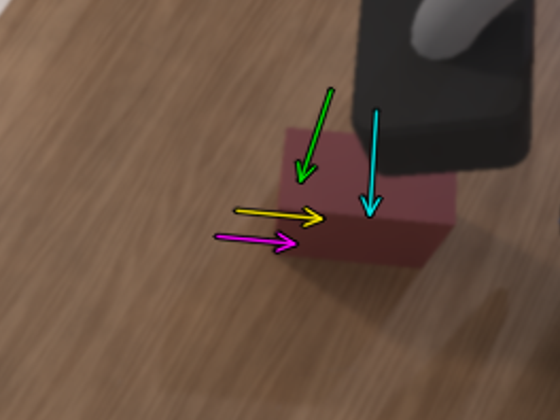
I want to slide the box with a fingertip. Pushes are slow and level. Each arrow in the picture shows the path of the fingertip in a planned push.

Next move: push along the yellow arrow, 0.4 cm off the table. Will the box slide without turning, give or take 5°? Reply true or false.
true
